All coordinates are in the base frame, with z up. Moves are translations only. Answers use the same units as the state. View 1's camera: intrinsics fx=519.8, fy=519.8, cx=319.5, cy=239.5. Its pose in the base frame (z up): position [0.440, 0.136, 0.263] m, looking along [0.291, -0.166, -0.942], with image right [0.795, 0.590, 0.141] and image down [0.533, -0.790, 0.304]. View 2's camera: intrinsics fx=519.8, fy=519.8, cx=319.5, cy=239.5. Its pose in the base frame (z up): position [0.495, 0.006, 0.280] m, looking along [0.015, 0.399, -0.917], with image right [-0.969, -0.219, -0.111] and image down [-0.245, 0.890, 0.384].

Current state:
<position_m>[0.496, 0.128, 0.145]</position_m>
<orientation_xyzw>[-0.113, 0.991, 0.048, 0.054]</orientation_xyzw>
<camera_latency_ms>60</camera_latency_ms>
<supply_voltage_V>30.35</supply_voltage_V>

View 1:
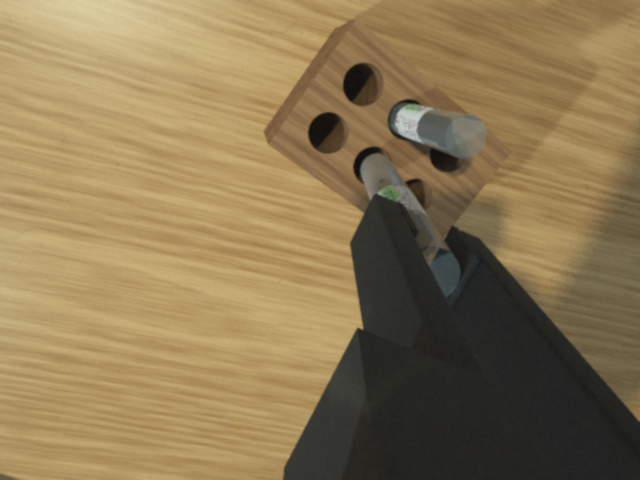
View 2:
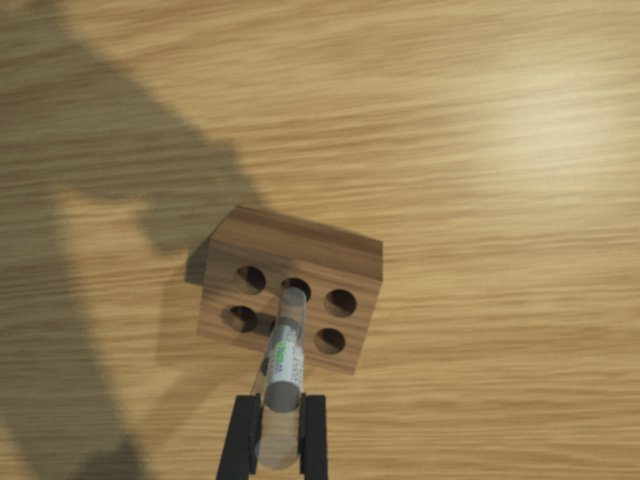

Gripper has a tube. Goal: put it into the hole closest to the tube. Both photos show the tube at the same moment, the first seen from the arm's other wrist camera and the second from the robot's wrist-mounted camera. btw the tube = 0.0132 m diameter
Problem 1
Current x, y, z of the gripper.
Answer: [0.496, 0.128, 0.145]
